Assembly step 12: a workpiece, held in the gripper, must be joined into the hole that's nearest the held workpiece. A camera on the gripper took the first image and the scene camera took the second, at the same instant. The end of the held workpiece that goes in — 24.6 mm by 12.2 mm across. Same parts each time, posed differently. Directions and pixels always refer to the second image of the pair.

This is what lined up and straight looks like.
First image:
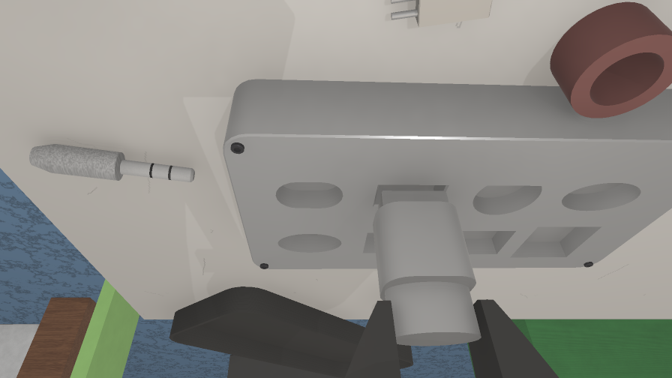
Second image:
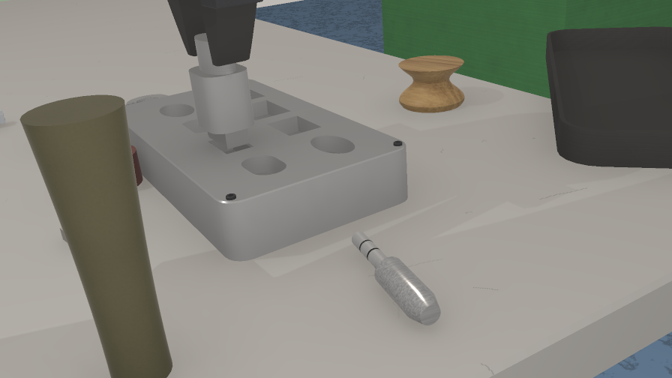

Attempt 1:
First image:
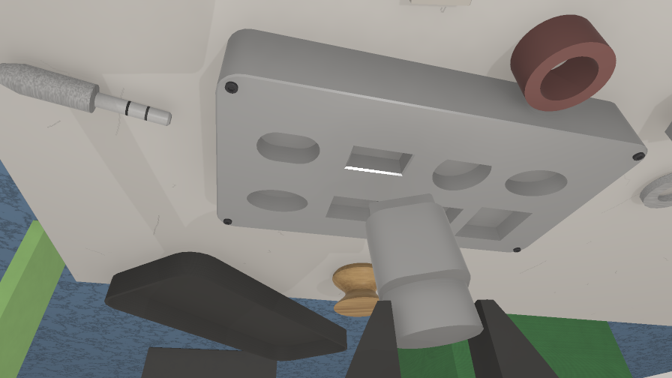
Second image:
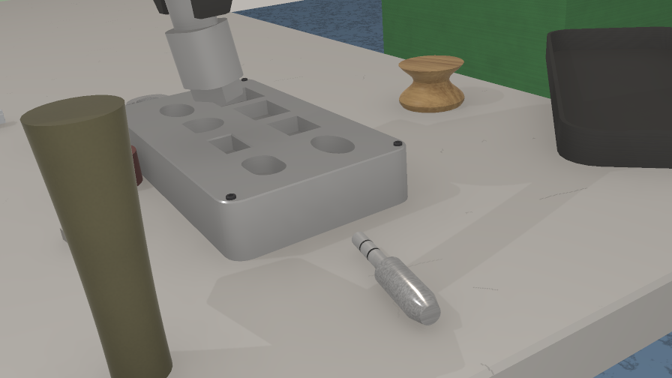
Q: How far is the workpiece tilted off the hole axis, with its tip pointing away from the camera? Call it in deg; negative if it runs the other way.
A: 0
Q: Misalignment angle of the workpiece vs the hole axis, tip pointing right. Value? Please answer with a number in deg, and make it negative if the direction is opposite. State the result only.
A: 8
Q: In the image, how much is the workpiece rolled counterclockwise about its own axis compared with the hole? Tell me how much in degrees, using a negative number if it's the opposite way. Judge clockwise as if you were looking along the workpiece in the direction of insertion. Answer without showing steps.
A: 20
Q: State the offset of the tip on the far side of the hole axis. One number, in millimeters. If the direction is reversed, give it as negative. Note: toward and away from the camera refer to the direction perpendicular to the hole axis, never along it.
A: 6

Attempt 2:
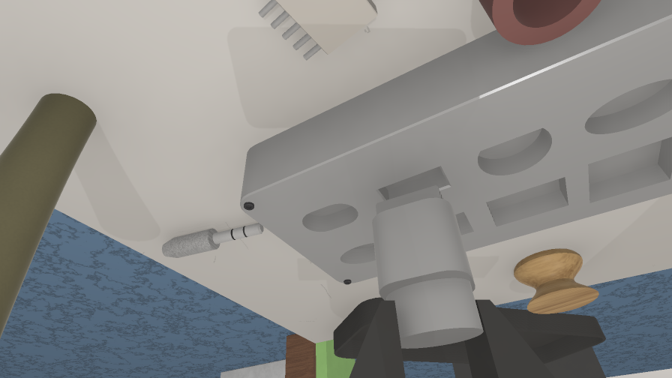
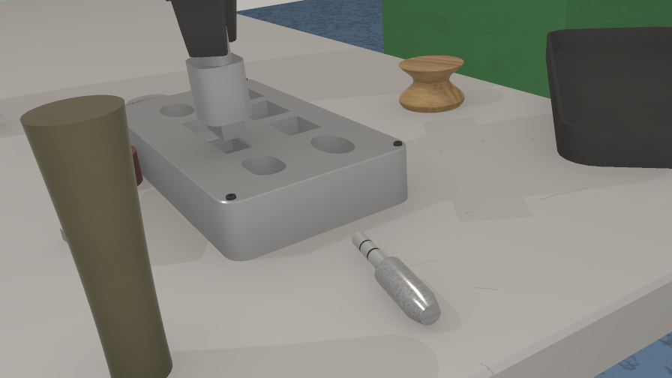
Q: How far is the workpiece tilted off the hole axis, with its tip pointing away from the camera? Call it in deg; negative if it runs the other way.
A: 1
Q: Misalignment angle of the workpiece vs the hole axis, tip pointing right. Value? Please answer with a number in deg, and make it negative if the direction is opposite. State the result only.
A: 1
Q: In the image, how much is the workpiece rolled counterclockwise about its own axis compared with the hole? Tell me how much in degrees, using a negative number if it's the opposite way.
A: -3
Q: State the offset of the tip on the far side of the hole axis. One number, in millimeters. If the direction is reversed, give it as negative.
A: -3
